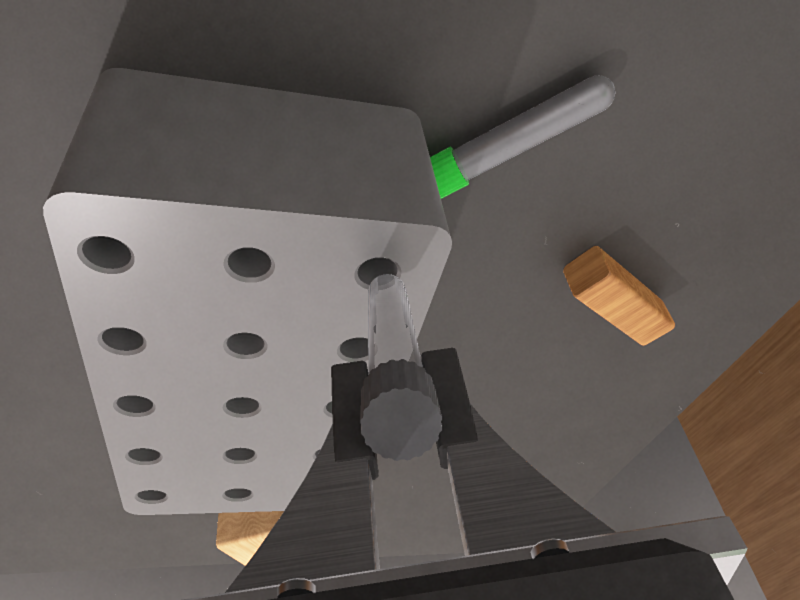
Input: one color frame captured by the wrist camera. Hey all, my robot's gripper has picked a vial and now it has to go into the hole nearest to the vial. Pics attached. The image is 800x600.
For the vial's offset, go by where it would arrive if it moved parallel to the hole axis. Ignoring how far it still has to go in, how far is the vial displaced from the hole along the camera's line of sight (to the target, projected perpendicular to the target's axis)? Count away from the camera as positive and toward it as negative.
+1.5 mm
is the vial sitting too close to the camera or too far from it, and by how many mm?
too far from the camera, 1.5 mm
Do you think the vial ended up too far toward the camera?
No
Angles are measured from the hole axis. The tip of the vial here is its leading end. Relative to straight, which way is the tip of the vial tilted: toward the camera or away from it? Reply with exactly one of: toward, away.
away
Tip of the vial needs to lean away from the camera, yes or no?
No
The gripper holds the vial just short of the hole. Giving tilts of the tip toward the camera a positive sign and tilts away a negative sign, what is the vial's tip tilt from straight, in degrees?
-30°
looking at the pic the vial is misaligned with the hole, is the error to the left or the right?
to the right
